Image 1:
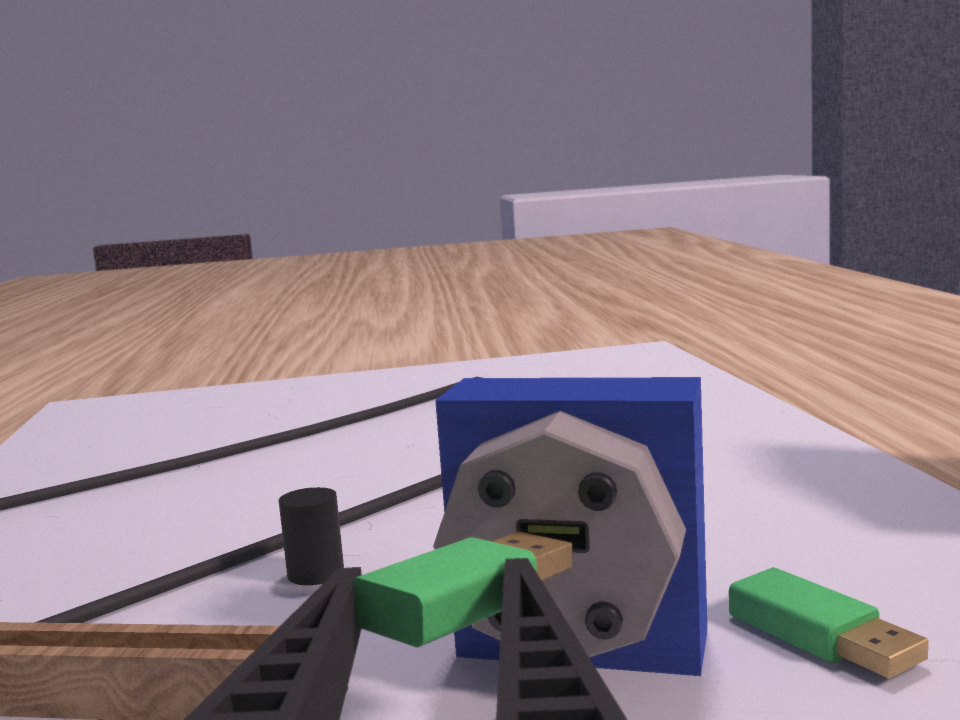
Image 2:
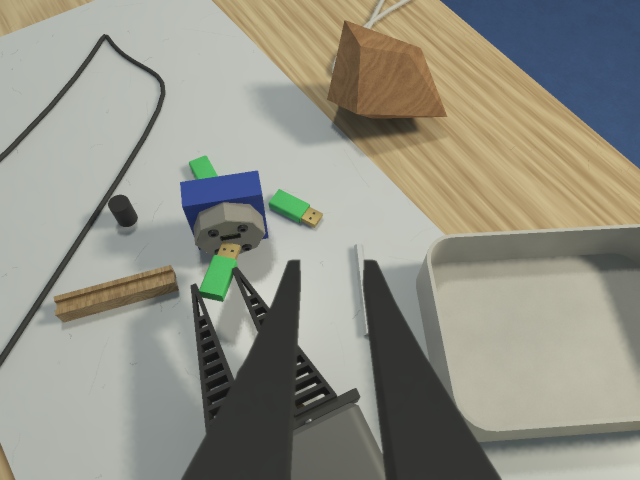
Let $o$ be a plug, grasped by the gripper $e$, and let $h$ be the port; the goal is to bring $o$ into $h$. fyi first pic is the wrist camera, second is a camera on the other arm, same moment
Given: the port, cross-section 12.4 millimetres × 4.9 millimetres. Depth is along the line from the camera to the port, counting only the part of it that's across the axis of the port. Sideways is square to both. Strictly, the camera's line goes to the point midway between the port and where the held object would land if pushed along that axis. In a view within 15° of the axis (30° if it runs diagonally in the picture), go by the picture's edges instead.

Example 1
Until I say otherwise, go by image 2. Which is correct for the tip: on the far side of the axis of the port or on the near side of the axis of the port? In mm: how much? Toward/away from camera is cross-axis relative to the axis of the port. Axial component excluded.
0.0 mm

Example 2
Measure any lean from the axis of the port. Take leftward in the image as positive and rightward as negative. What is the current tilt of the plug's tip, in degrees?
-25°

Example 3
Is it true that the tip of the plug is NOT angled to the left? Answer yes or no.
yes

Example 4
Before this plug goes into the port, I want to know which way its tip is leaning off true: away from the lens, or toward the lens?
Away from the lens

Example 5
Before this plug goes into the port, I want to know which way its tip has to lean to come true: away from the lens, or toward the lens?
Toward the lens

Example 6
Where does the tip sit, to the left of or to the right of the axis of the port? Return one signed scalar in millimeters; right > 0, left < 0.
0.0
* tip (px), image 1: [545, 549]
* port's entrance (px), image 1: [552, 535]
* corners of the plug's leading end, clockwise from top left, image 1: [518, 531], [572, 542], [572, 567], [519, 555]
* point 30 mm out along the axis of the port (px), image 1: [512, 608]
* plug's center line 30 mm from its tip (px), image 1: [428, 594]
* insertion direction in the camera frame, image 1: [0.28, -0.21, 0.94]
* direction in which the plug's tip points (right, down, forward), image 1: [0.65, -0.09, 0.75]
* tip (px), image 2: [231, 245]
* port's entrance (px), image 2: [230, 236]
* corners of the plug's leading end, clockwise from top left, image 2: [222, 241], [240, 244], [240, 248], [223, 245]
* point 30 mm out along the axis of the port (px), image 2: [236, 277]
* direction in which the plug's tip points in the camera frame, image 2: [0.22, -0.79, 0.58]
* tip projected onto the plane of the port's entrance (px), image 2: [230, 236]
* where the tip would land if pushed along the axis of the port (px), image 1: [552, 535]
